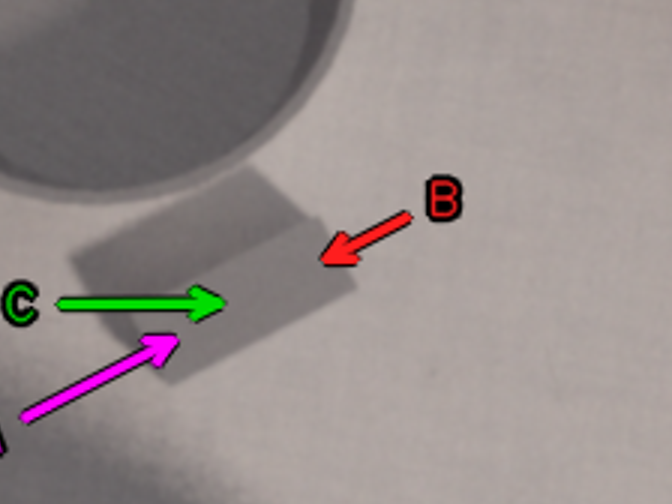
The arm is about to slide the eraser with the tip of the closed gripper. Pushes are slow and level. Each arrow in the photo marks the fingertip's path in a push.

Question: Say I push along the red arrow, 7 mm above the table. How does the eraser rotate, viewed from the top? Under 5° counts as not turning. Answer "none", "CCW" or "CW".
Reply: none
